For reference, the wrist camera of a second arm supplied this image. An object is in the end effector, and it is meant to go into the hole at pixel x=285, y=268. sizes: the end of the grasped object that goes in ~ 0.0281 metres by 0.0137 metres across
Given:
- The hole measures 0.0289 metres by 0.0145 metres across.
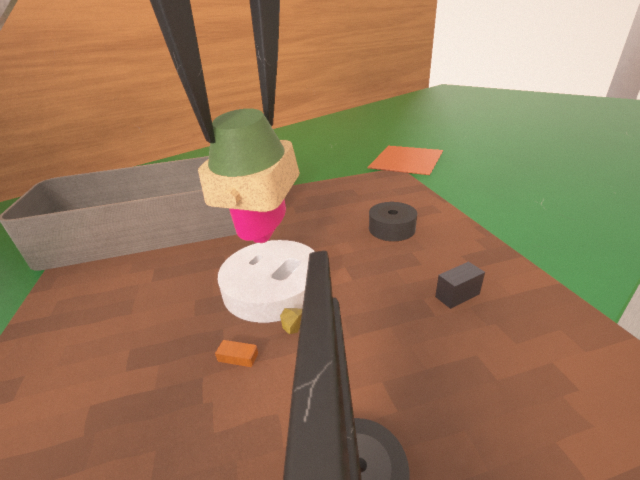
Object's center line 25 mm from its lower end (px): [259, 206]
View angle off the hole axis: 54°
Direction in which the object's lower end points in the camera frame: [0.08, 0.76, 0.64]
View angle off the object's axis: 53°
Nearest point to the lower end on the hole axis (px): [281, 236]
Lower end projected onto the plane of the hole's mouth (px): [270, 263]
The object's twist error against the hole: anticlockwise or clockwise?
The twist error is anticlockwise.
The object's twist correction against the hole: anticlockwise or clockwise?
The twist correction is clockwise.
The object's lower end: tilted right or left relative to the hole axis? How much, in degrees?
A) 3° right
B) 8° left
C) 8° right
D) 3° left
A
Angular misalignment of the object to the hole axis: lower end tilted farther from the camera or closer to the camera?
Farther
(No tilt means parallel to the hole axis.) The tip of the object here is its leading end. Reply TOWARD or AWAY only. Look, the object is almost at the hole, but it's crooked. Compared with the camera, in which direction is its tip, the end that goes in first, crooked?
AWAY
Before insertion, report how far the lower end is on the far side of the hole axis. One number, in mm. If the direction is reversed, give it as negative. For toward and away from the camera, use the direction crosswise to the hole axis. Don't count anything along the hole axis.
11
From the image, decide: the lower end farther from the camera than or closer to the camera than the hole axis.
Farther
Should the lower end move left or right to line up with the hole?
Right
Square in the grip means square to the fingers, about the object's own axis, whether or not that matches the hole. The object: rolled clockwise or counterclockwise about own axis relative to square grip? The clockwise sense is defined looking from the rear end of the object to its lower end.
Counterclockwise
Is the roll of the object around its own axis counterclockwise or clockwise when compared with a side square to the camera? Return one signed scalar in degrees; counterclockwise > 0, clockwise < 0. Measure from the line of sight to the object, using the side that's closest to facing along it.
-31
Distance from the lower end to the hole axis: 16 mm
